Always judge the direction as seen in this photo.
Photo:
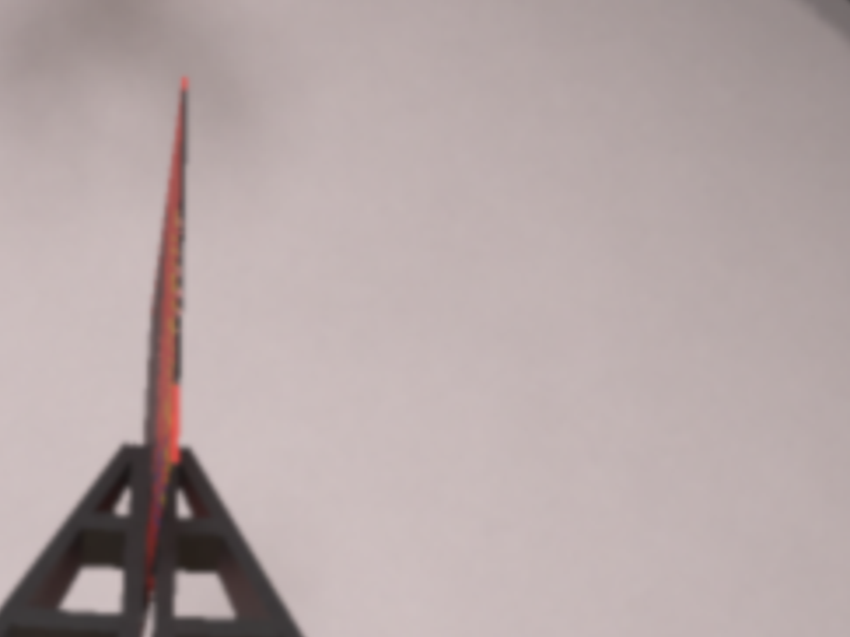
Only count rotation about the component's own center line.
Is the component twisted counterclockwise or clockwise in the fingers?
Clockwise
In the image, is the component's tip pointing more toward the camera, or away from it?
Away
